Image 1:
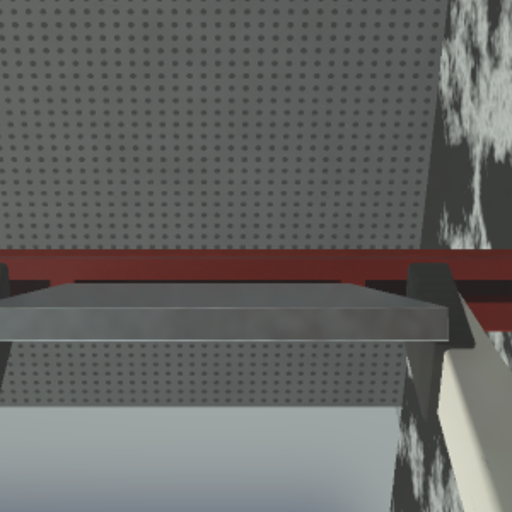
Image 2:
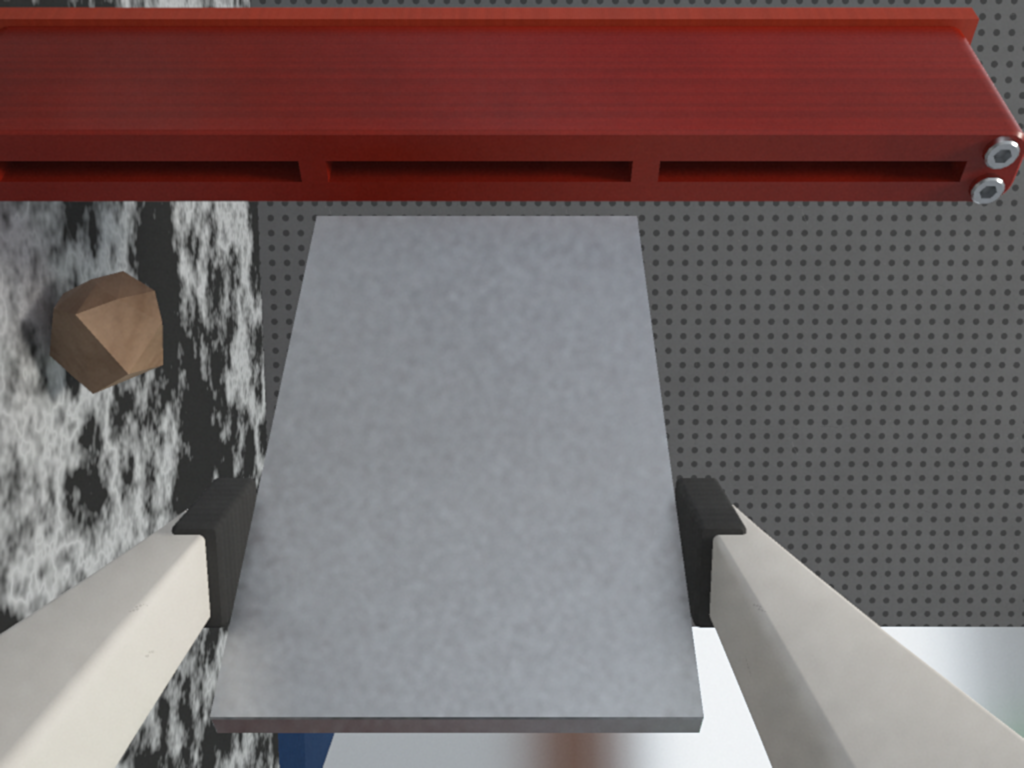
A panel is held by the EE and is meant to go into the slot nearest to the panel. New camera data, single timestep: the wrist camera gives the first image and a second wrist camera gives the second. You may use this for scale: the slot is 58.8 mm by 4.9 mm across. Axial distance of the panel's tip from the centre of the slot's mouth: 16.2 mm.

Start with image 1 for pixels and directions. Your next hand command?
It's lined up and straight, so push it straight in.
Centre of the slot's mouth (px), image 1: (207,291)
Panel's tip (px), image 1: (208,293)
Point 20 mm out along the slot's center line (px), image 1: (207,294)
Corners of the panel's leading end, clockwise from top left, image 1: (67,283), (349,283), (349,302), (66,302)
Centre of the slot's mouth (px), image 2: (479,171)
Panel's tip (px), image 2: (477,224)
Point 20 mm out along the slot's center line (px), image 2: (477,236)
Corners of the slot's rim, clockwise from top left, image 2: (325,160), (632,160), (630,182), (328,182)
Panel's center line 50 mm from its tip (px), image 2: (469,430)
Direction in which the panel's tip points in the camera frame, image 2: [0.00, -0.72, 0.69]
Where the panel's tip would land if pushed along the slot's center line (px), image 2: (479,172)
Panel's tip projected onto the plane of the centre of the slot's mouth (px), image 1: (208,290)
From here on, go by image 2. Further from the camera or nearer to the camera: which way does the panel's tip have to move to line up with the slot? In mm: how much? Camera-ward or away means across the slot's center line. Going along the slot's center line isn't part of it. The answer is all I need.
Nearer, 0.2 mm
